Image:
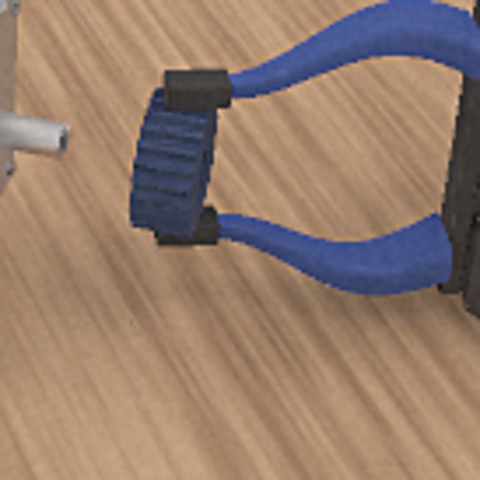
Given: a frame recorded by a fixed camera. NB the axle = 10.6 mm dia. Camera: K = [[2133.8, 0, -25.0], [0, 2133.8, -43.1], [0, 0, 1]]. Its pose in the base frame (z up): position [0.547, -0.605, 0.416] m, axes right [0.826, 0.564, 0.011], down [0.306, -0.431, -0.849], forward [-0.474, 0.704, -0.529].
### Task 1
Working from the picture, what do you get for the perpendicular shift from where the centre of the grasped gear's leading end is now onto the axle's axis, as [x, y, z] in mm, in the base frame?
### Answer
[0.0, 0.0, 0.0]
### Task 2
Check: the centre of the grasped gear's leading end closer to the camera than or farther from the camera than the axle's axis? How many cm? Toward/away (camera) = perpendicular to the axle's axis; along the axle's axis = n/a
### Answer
Hard to tell from this view: somewhere between 0.40 cm closer and 1.90 cm farther. I'd look again from closer, or from another side.
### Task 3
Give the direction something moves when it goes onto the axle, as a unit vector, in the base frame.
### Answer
[-0.95, -0.30, 0.00]
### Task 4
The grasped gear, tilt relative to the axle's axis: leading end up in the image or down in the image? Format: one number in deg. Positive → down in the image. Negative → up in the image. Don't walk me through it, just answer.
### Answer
0
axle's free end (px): (69,142)
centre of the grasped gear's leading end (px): (145,156)
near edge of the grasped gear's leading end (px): (135,155)
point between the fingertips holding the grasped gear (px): (160,160)
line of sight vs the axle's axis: 79 deg
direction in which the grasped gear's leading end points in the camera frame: [-0.96, -0.16, 0.24]
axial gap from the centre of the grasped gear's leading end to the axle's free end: 2.21 cm
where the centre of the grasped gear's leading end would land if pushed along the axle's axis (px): (69,142)
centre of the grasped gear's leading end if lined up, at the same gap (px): (145,156)
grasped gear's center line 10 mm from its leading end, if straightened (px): (180,163)
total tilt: 0 deg
